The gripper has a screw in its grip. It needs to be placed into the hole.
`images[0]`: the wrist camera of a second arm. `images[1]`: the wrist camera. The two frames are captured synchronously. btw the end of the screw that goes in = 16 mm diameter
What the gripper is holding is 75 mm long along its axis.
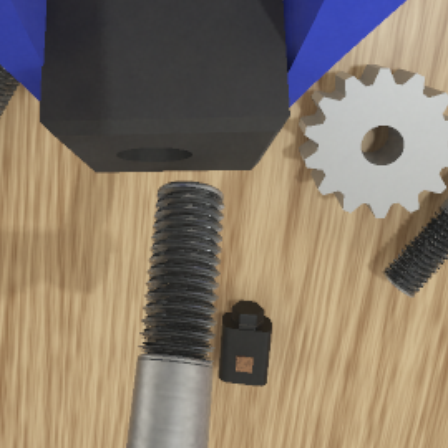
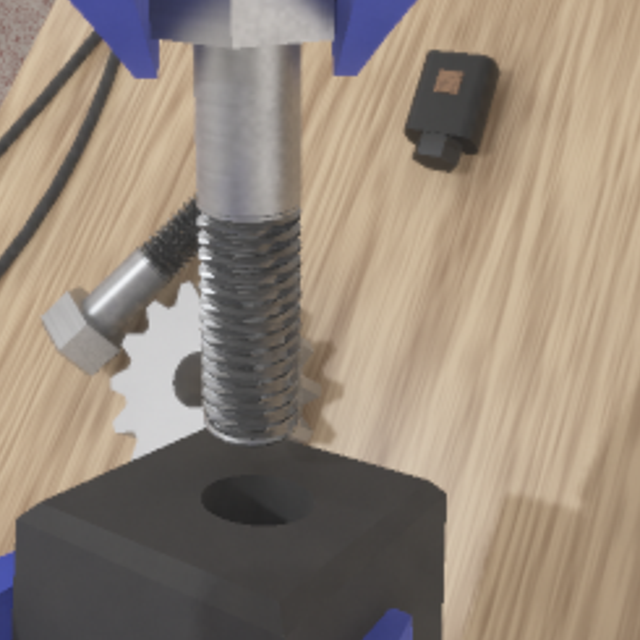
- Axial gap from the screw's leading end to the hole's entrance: 7.2 mm
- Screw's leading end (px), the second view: (252, 418)
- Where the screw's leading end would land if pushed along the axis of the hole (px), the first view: (190, 162)
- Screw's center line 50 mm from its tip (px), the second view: (248, 113)
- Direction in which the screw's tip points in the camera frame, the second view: [0.01, 0.97, 0.24]
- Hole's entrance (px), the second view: (258, 498)
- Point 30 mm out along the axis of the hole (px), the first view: (155, 298)
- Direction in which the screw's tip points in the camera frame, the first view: [0.11, -0.90, 0.43]
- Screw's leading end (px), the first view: (191, 192)
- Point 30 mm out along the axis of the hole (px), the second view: (265, 290)
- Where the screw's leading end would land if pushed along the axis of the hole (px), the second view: (250, 464)

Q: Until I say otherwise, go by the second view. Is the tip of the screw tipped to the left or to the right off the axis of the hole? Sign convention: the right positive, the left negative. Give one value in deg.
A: 2.4

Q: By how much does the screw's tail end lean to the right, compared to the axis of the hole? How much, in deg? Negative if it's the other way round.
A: -2.4

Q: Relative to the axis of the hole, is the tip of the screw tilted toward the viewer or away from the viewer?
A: Away
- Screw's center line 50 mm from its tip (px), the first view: (168, 437)
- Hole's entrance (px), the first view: (154, 155)

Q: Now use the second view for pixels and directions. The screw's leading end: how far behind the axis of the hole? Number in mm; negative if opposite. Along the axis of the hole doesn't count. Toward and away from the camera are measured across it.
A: 12.1

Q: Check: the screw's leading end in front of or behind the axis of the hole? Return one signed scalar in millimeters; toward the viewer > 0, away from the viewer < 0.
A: -12.1
